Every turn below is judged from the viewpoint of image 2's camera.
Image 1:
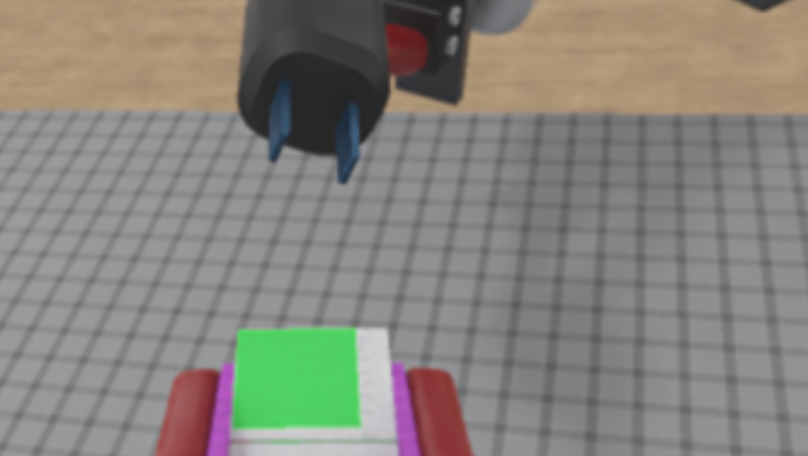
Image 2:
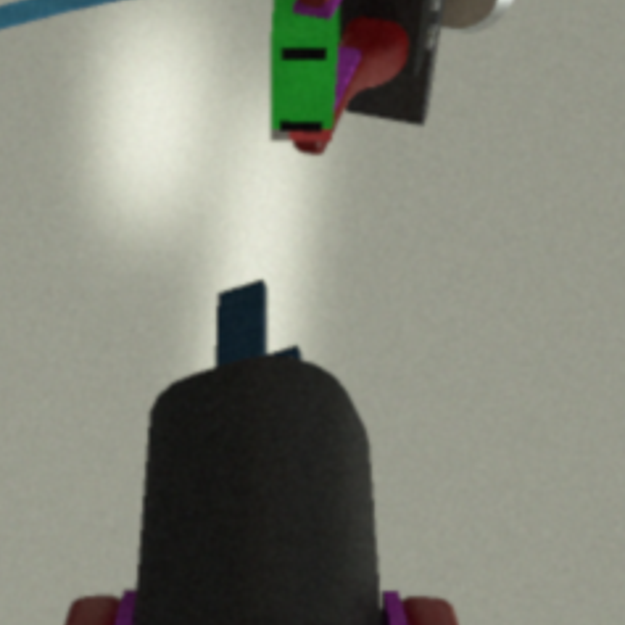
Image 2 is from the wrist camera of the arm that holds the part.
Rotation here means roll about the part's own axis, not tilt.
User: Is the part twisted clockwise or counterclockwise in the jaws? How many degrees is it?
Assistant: 22.0° counterclockwise
